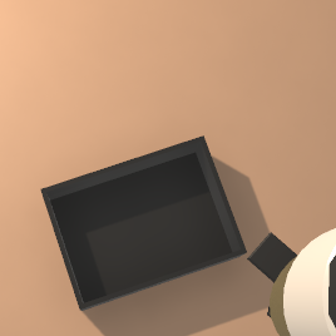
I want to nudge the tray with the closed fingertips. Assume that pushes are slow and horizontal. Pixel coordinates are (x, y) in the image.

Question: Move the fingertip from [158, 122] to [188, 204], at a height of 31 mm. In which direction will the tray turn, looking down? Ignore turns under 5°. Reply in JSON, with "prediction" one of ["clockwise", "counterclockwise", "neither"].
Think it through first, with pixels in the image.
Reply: In the image, it goes mostly down.
The center of mass is at [141, 225].
The push's line passes right of the center of mass.
Pushing down, right of the center of mass, turns it clockwise.
Answer: {"prediction": "clockwise"}
